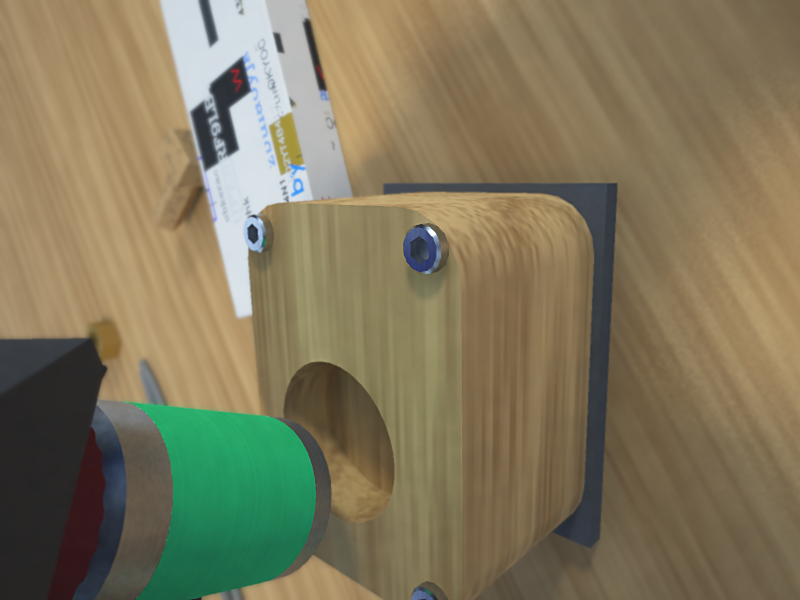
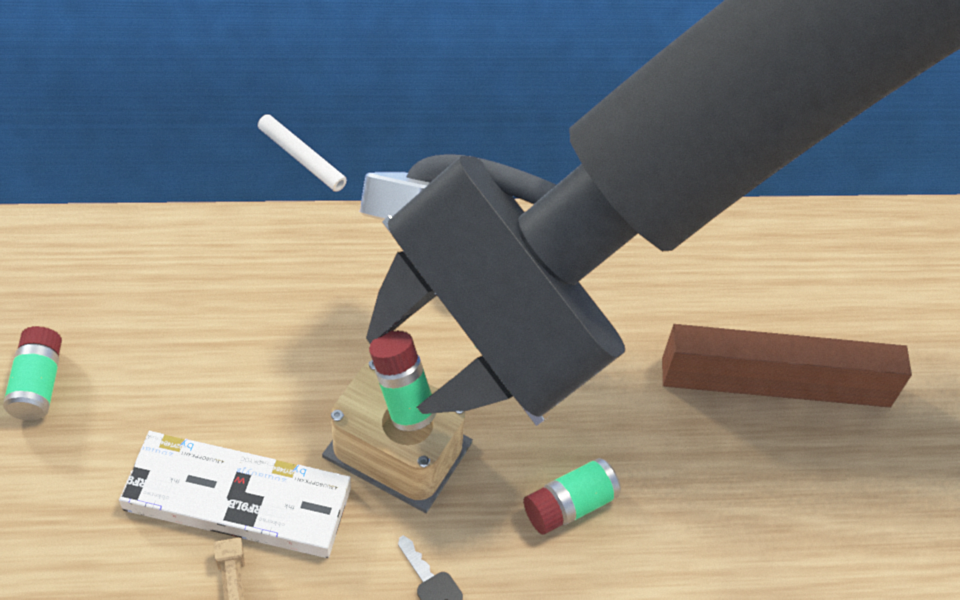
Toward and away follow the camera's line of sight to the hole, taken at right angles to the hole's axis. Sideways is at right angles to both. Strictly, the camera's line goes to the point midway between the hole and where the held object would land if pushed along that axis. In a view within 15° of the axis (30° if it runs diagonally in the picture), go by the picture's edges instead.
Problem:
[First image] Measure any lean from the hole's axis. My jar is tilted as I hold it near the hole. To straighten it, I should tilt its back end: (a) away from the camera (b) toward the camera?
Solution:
a
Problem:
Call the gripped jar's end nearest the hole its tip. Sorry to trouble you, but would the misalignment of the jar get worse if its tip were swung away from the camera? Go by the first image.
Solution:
Yes
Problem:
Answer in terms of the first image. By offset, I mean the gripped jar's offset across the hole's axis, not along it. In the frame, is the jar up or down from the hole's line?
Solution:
It's down from the line in the frame.
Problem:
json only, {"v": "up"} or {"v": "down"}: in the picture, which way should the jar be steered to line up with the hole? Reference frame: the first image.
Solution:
{"v": "up"}
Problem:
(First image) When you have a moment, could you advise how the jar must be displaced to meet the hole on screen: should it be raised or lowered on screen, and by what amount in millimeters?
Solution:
Raised, 4.0 mm
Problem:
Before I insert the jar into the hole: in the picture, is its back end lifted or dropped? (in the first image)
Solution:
Lifted
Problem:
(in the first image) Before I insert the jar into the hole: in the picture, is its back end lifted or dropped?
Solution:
Lifted
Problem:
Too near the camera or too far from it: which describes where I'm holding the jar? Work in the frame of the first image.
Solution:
Too far from it.
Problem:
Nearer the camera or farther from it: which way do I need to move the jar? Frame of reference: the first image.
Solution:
Nearer the camera.
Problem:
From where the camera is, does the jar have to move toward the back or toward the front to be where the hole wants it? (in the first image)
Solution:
front
